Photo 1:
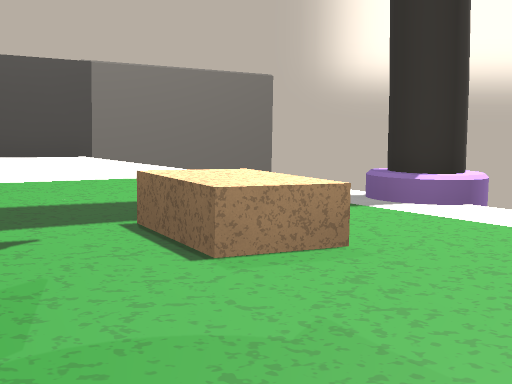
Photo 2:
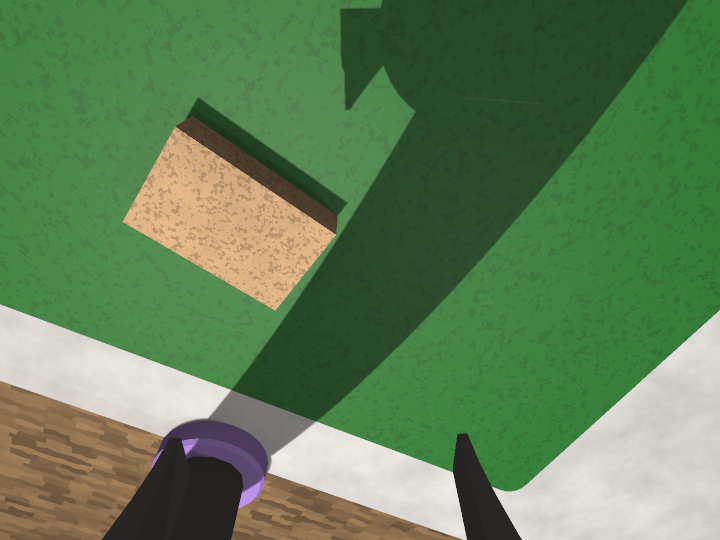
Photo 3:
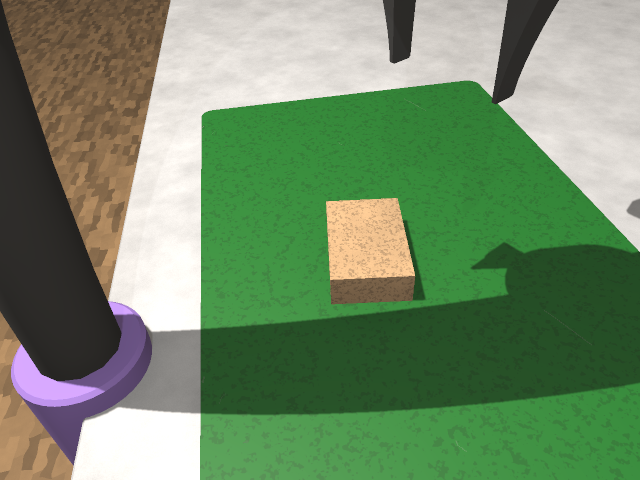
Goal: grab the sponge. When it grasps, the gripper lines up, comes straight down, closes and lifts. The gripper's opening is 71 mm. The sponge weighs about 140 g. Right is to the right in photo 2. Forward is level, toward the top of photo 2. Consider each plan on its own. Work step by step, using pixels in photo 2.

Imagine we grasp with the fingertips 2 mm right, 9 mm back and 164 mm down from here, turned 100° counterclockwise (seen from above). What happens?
Open fingertips: (327, 169) and (353, 279)
Their height above the table: 15 mm
Way in: clear.
The fingers overlap it by 12 mm from their tips.
They meet a corner or a slope.
That's too steep for friction to hold.
Answer: It slips out as the fingers close.

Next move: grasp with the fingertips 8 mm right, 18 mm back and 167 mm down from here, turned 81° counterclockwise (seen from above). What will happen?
Open fingertips: (344, 290) and (360, 183)
Their height above the table: 13 mm
Way in: clear.
Between the pads: nothing. They close 3 mm to the side of it.
Answer: The fingers miss it, and close on air.

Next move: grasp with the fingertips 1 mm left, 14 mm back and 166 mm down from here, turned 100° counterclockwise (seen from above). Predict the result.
Open fingertips: (323, 177) and (349, 284)
Their height above the table: 13 mm
Way in: clear.
The fingers overlap it by 14 mm from their tips.
They meet a corner or a slope.
That's too steep for friction to hold.
Answer: It slips out as the fingers close.
